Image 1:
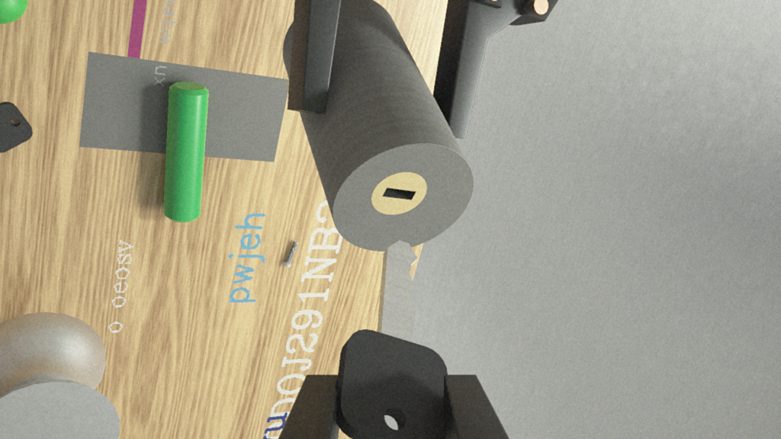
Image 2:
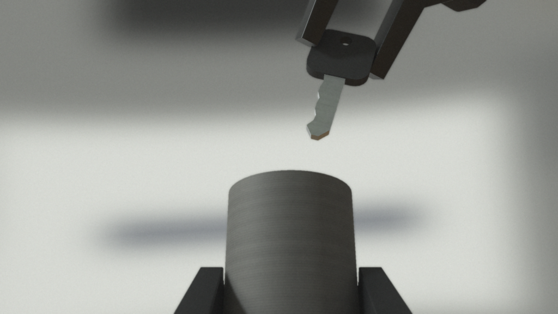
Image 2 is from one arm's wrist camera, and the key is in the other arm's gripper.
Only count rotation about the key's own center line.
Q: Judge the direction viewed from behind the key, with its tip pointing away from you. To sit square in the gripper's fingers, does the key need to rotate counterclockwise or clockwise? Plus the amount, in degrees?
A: 24 degrees counterclockwise
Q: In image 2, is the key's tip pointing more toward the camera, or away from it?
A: Toward
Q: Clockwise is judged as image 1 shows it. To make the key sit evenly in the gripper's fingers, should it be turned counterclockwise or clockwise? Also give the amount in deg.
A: 24 degrees counterclockwise
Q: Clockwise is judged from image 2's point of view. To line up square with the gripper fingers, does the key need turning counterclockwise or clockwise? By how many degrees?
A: 24 degrees clockwise
